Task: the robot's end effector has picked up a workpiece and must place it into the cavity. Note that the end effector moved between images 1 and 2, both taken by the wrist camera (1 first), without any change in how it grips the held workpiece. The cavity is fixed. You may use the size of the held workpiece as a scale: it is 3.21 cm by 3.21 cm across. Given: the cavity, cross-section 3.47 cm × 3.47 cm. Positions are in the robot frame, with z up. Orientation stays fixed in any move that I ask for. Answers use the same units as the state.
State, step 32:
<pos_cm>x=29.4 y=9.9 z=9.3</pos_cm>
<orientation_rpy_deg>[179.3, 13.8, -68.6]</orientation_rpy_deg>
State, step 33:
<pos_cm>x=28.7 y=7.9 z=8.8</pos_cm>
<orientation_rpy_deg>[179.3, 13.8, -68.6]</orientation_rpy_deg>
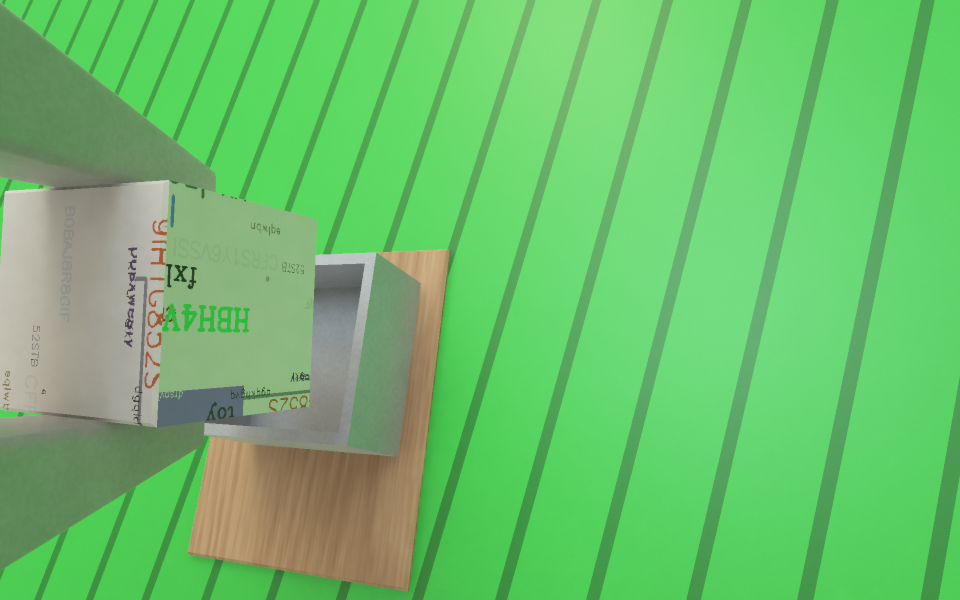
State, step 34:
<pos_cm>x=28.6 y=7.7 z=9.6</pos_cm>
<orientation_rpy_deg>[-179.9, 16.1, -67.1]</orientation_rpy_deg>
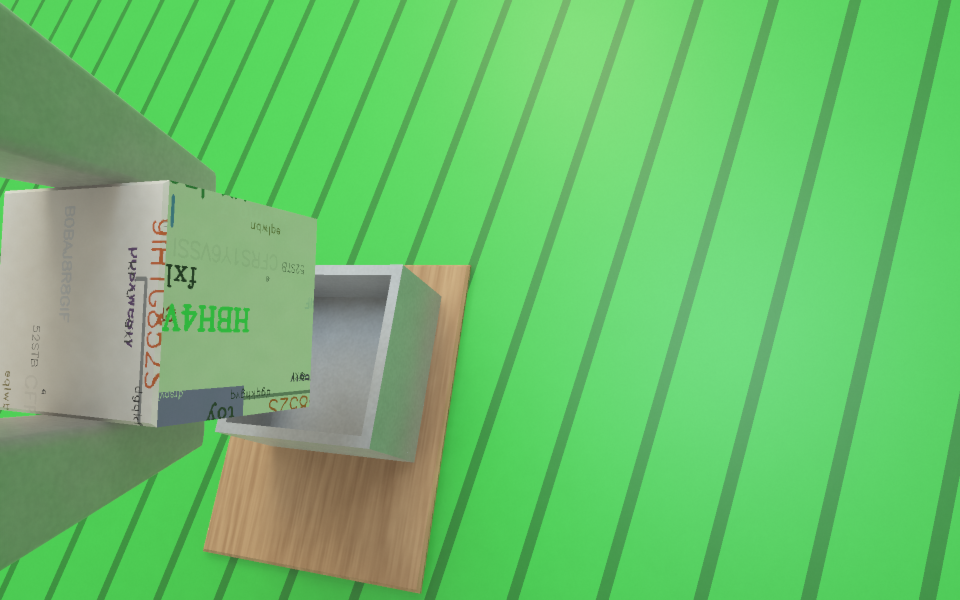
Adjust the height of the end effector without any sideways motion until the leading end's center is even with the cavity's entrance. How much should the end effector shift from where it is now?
x=0.0 y=0.0 z=-2.9
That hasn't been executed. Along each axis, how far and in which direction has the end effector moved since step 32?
x=-0.8 y=-2.2 z=0.3
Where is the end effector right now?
x=28.6 y=7.7 z=9.6
